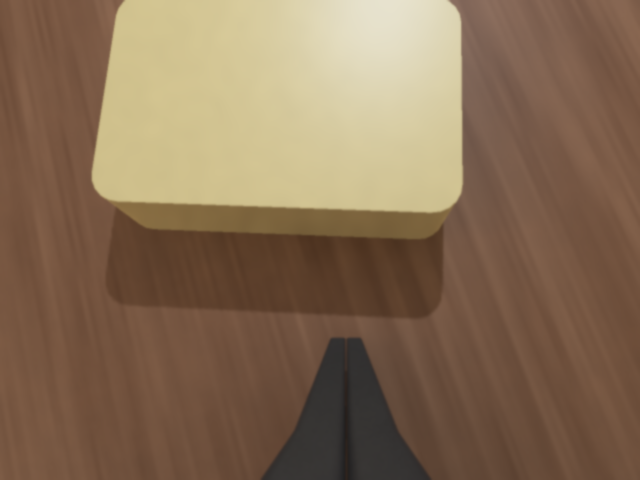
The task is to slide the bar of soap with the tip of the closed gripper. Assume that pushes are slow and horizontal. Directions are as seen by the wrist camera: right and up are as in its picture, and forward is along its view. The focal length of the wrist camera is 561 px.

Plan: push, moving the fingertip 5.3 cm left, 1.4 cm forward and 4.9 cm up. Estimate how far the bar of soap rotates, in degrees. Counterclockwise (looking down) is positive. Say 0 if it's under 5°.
-22

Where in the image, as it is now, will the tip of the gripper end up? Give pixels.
(141, 150)
